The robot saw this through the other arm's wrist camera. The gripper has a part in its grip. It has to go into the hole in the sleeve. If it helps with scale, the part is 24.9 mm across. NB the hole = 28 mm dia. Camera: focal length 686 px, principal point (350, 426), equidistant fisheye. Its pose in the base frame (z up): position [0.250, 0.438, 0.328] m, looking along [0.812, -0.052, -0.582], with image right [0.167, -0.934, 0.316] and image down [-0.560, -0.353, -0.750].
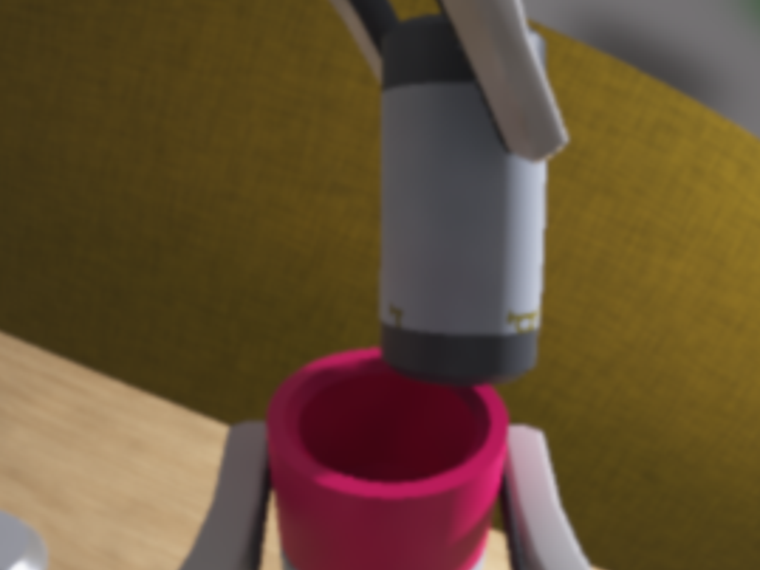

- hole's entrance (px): (388, 412)
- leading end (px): (457, 368)
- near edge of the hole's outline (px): (379, 473)
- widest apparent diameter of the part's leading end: 129 px
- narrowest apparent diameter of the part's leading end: 32 px
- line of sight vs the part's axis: 76°
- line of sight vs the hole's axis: 53°
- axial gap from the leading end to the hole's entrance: 4 mm
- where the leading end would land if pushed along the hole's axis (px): (455, 386)
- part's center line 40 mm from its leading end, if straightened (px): (479, 121)
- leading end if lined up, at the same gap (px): (388, 394)
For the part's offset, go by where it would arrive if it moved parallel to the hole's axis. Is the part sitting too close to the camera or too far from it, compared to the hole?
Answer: Too far
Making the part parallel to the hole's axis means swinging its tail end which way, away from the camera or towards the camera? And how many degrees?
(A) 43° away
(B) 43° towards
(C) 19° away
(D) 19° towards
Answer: D
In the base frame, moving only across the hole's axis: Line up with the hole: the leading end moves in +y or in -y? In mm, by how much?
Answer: +y, 9 mm
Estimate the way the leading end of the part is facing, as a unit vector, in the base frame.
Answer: [-0.26, -0.35, -0.90]
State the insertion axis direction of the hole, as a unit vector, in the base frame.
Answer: [0.06, -0.31, -0.95]
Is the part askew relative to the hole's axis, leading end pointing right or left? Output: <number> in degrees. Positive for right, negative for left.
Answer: 2
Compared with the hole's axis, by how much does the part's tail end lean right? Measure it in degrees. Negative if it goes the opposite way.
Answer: -2
